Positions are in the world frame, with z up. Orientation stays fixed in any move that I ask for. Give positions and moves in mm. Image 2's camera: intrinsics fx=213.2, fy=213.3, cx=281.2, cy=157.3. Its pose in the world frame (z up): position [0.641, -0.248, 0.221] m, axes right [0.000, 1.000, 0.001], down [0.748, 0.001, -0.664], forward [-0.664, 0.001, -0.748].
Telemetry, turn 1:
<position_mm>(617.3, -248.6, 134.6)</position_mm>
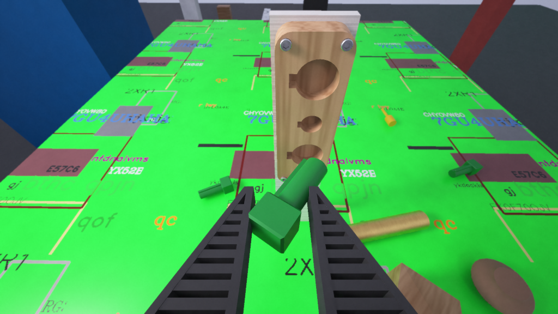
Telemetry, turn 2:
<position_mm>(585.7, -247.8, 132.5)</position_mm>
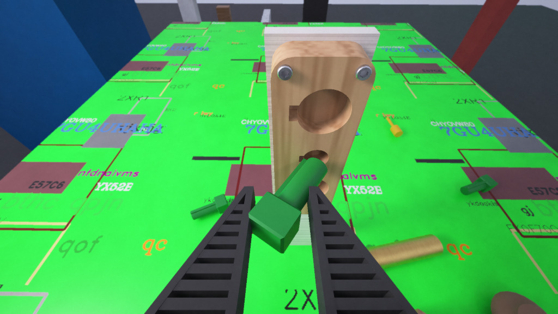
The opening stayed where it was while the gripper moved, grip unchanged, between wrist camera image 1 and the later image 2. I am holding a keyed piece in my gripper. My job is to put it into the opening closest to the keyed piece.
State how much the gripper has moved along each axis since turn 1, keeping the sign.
(-31.6, 0.8, -2.1)
